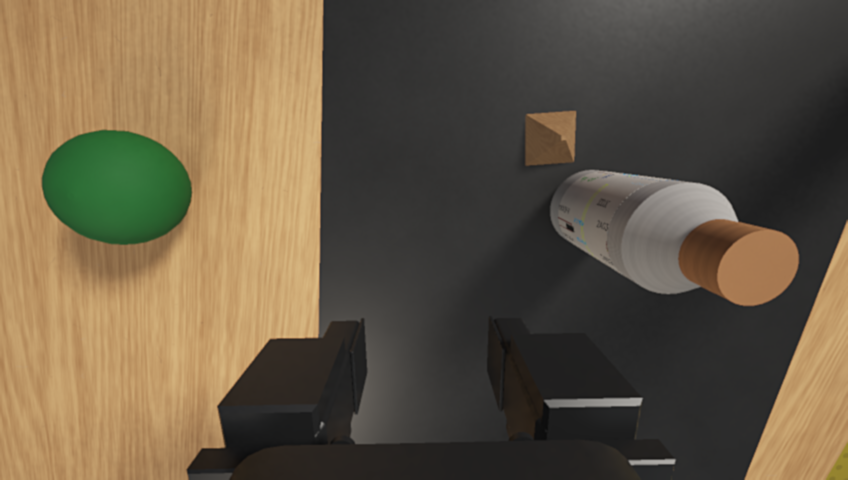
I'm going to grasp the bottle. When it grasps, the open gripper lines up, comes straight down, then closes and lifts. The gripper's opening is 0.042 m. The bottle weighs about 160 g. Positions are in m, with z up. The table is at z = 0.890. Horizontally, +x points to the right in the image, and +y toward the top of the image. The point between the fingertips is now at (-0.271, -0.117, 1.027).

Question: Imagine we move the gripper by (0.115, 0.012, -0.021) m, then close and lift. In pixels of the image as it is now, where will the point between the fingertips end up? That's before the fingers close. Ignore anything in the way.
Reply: (715, 287)

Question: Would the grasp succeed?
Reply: Yes.
